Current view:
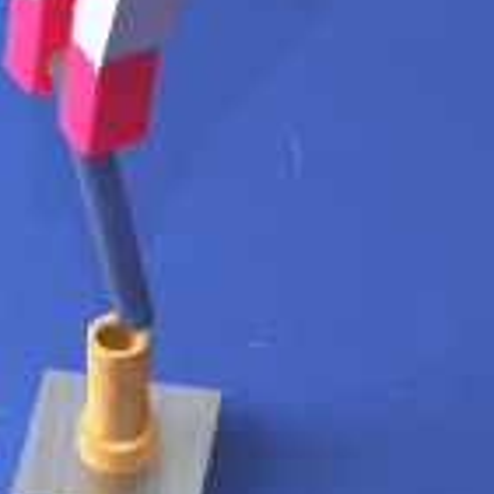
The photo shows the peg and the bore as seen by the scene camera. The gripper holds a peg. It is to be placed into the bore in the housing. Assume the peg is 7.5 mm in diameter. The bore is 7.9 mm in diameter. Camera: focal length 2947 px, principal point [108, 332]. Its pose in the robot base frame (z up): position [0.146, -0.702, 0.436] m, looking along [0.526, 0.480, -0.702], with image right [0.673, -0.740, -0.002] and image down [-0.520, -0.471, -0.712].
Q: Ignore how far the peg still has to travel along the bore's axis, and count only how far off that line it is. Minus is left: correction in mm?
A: -3.4 mm

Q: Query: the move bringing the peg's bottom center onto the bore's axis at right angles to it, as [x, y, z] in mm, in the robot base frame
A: [-4.0, 1.0, 0.0]

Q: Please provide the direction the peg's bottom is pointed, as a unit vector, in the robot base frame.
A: [0.14, -0.12, -0.98]

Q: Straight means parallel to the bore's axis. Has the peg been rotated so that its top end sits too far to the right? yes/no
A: no

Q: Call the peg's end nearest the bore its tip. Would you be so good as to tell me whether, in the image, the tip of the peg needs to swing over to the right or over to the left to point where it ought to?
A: It needs to swing 10° over to the left.

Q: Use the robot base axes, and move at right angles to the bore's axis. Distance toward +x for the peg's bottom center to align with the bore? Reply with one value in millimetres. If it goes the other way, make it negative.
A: -4.0

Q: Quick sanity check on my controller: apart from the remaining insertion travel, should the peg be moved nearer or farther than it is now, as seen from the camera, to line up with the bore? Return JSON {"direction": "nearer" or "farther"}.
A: {"direction": "nearer"}

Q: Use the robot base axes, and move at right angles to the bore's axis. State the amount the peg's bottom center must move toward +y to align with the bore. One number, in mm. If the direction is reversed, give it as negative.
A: 1.0
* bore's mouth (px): [118, 335]
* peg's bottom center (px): [135, 318]
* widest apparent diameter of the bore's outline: 41 px
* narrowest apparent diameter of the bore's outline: 29 px
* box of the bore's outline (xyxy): [97, 320, 138, 349]
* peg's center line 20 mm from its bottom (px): [117, 245]
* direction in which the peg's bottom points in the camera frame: [0.18, 0.69, 0.71]
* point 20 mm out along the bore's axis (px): [118, 259]
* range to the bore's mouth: 56.6 cm
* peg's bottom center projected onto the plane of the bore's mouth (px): [135, 327]
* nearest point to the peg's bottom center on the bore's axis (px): [118, 326]
